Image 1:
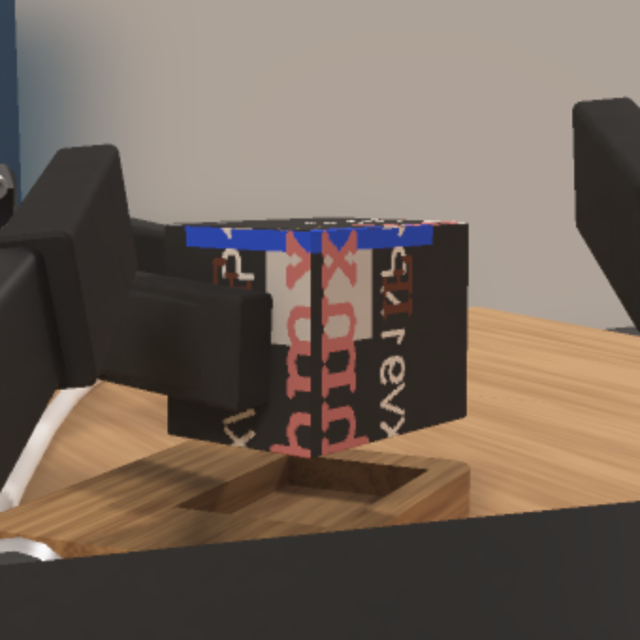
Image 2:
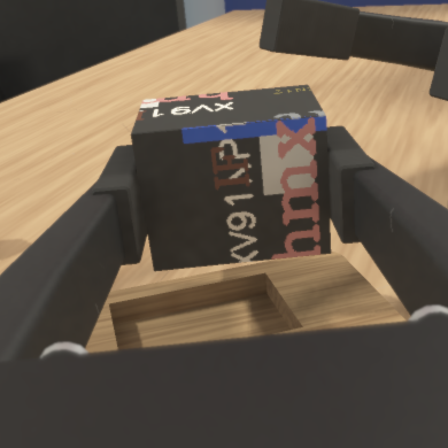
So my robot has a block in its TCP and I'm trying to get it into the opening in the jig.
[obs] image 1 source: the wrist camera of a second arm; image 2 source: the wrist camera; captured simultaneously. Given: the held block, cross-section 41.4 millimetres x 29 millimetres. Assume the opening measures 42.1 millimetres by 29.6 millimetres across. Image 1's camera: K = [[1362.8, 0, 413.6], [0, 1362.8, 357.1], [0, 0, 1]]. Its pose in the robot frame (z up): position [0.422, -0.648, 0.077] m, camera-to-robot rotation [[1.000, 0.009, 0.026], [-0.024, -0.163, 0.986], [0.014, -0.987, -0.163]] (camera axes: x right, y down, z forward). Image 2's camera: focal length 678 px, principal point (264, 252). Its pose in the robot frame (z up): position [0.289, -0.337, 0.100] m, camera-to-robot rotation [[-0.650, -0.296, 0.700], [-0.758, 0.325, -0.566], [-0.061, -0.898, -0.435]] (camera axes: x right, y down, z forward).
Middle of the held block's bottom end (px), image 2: (240, 236)
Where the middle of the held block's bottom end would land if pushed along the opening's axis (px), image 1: (322, 512)
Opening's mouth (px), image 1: (308, 487)
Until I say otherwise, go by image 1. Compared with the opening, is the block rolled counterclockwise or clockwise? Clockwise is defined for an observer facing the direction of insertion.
Clockwise
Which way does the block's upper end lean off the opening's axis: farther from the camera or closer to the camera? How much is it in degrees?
Farther, 1°
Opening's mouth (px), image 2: (201, 314)
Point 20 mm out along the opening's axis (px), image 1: (308, 375)
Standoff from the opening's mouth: 15 mm
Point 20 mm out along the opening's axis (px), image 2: (192, 240)
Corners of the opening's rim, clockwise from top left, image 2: (108, 303), (265, 272), (303, 327), (121, 367)
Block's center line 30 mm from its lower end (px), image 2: (228, 119)
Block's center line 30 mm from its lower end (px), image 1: (322, 242)
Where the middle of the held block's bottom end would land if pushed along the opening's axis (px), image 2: (244, 287)
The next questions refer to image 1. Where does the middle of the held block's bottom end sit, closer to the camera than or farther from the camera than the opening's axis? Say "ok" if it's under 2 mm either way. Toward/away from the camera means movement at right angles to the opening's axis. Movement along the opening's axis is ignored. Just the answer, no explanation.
Closer
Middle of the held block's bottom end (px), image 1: (322, 426)
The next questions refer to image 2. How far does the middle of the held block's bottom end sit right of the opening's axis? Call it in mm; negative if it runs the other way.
12
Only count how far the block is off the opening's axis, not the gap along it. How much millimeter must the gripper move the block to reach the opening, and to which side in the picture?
12 mm to the left
